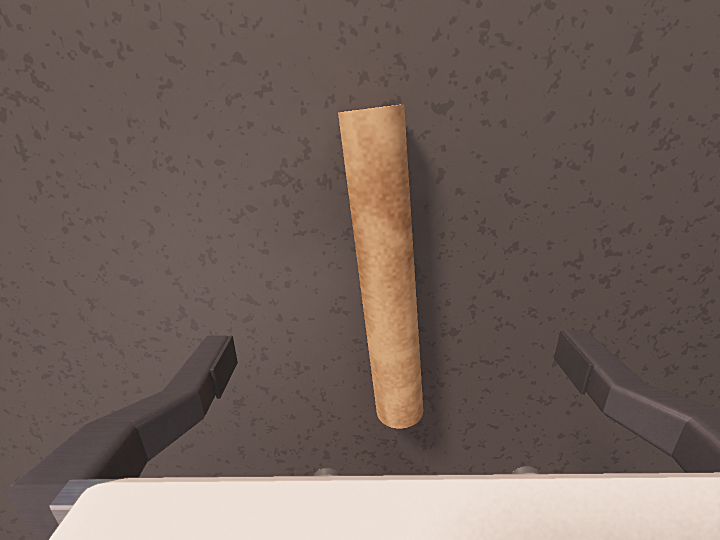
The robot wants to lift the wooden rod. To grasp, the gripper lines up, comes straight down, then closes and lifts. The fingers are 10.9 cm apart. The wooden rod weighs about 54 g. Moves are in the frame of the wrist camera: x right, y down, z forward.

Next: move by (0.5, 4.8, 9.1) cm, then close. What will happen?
It's held firmly, and lifts cleanly.

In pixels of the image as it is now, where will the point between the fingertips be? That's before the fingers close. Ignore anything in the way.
(388, 395)

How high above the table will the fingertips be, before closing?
0.7 cm
